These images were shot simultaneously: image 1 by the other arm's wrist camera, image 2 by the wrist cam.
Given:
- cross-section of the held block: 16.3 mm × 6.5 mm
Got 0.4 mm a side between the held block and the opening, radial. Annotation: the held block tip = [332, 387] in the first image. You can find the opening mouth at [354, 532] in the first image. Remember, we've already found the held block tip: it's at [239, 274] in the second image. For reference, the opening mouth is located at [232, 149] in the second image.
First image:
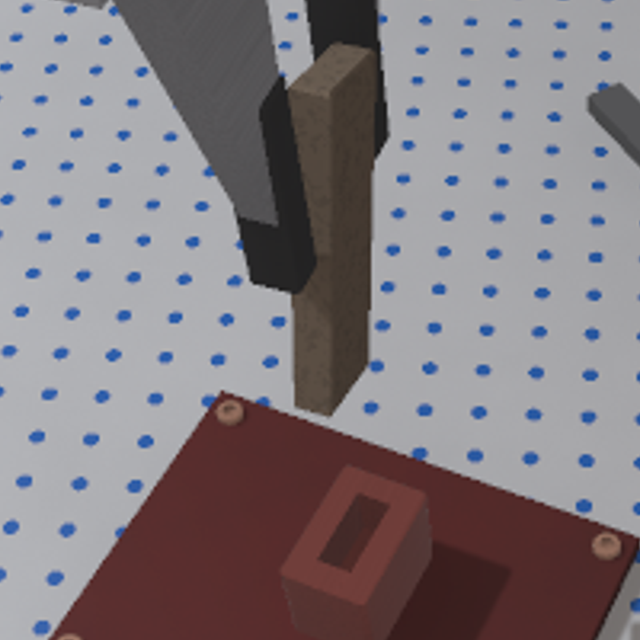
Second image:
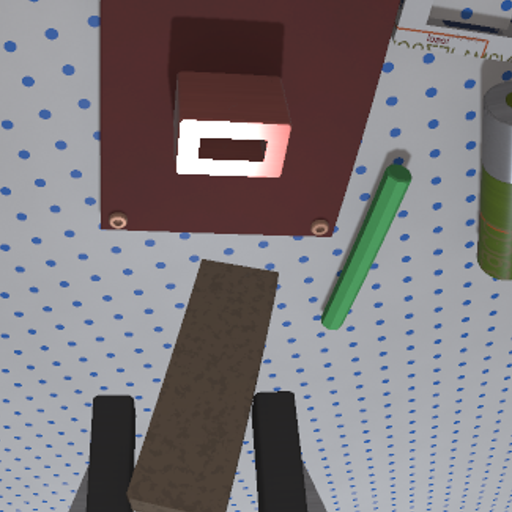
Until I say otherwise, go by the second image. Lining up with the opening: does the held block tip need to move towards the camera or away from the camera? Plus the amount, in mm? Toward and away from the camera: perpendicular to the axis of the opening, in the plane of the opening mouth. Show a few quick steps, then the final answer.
The second image: leading end at [239, 274], opening at [232, 149]
The first image: leading end at [332, 387], opening at [354, 532]
Let g be the gap along the axis, d the offset away from the second image's camera, and s the offset to the right in the second image
s ≈ -1.4 mm
In the second image it looks 26.0 mm out along the axis: 0.65 g + 0.76 d = 26.0
In the first image it looks 0.8 mm across the axis (right is positive): -0.91 d - 0.4 s = 0.8
Solving: g = 40.3 mm, d = -0.3 mm
Answer: Away, 0.3 mm

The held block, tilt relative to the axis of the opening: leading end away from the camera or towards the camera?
Away
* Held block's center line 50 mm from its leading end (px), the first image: [332, 100]
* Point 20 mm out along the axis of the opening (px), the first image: [342, 468]
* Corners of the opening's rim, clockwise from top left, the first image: [357, 492], [390, 504], [350, 572], [316, 560]
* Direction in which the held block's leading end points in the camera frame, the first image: [-0.09, 0.70, 0.71]
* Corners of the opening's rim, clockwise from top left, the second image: [200, 137], [268, 140], [263, 162], [197, 159]
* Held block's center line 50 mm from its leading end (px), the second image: [181, 489]
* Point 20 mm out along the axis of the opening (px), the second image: [239, 205]
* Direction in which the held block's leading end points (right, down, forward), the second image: [0.27, -0.66, 0.70]
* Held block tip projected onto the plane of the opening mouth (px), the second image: [227, 149]
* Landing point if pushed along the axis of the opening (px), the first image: [357, 526]

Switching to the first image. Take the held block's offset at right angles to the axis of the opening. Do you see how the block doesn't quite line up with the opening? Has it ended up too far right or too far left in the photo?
It's ended up too far right.

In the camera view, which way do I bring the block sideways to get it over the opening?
To the left

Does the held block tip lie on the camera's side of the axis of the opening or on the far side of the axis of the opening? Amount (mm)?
Far side, 1.2 mm

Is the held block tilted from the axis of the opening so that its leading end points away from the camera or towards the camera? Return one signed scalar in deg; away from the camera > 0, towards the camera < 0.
-13

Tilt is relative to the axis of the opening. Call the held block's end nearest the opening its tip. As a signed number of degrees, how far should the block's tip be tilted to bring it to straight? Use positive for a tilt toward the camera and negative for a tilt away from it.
-13°
